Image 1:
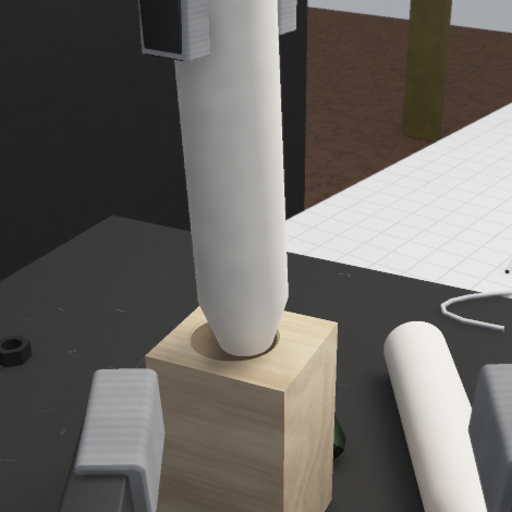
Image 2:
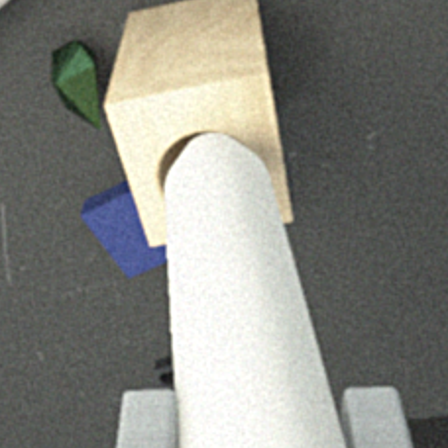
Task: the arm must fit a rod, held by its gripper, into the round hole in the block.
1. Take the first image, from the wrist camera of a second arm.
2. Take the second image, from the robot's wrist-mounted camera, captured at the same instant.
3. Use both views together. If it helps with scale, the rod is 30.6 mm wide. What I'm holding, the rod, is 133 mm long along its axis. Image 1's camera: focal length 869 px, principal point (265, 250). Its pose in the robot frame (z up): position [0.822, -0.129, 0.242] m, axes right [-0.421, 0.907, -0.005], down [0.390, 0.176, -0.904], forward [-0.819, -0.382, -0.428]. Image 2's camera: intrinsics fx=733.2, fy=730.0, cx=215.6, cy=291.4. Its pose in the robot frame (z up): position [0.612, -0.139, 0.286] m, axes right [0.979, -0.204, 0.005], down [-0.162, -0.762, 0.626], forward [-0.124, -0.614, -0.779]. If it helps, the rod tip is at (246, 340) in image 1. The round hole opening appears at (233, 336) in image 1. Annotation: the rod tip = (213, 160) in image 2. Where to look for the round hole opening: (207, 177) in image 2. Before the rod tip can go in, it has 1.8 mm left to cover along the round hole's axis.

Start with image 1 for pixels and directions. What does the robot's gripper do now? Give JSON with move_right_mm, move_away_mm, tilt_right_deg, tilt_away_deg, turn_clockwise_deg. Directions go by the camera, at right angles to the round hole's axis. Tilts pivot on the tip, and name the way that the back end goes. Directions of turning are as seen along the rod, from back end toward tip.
{"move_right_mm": -4.3, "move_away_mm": 6.0, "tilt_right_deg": 2, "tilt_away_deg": 4, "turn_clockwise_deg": 0}
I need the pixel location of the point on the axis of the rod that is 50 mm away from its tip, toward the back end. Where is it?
(237, 212)
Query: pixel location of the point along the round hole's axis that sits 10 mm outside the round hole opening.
(233, 311)
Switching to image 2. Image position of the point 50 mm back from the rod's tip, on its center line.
(228, 254)
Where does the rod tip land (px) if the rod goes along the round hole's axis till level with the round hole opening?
(213, 157)
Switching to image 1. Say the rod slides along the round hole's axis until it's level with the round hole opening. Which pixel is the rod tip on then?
(246, 344)
